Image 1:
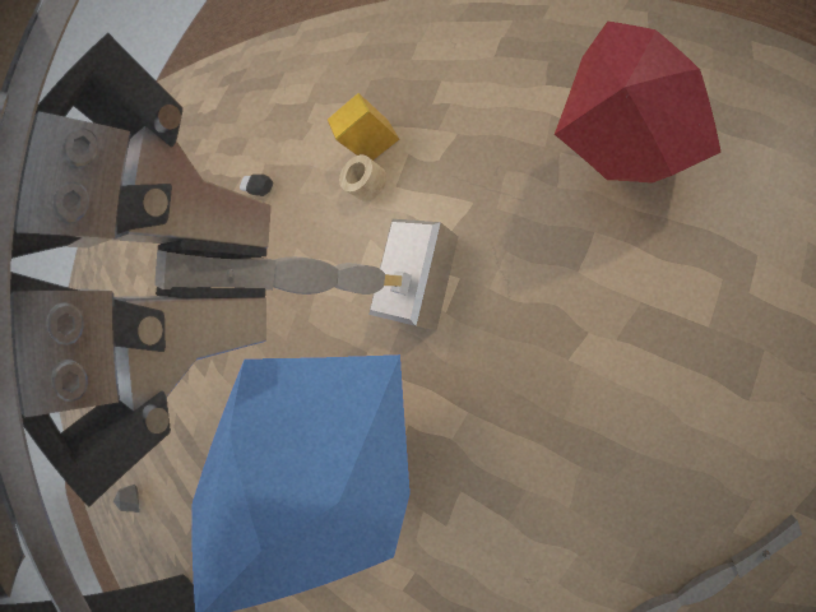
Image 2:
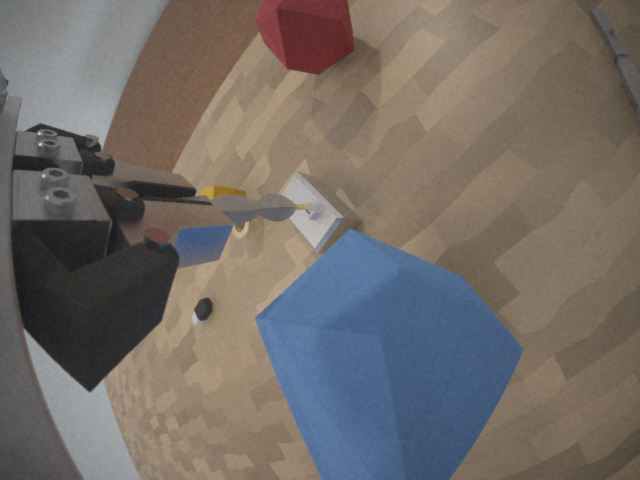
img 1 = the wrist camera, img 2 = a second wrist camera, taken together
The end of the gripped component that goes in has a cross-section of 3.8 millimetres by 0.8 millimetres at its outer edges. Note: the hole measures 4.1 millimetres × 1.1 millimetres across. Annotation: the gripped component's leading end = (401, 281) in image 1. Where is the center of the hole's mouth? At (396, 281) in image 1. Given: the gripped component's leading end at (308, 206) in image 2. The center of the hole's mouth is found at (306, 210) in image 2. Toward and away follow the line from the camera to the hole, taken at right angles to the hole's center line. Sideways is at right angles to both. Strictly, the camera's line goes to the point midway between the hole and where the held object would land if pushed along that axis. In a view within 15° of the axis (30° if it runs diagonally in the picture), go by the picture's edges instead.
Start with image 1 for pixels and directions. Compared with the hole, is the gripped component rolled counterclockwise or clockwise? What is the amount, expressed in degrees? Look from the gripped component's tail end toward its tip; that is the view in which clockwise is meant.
Can't tell exactly from this view: probably between 21.0 degrees clockwise and 9.0 degrees counterclockwise. I'd look again from closer, or from another side.
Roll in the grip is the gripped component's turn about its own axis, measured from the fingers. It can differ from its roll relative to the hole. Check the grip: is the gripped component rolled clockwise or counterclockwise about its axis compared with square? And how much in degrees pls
Can't tell exactly from this view: somewhere between 27.0 degrees clockwise and 3.0 degrees counterclockwise. A closer look or another angle would help.
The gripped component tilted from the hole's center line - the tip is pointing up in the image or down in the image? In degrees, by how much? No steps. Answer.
up, 10.4 degrees
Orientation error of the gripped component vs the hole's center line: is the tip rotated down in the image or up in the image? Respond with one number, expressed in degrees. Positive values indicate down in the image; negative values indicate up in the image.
-10.4
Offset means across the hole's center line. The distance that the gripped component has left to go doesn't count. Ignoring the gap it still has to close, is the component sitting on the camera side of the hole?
Yes
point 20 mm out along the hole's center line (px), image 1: (361, 267)
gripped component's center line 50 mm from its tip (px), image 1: (278, 274)
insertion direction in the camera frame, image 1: [0.50, 0.15, 0.85]
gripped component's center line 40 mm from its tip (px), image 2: (240, 208)
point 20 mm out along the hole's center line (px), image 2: (273, 205)
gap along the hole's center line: 0.5 mm
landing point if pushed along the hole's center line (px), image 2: (308, 206)
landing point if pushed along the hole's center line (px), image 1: (401, 281)
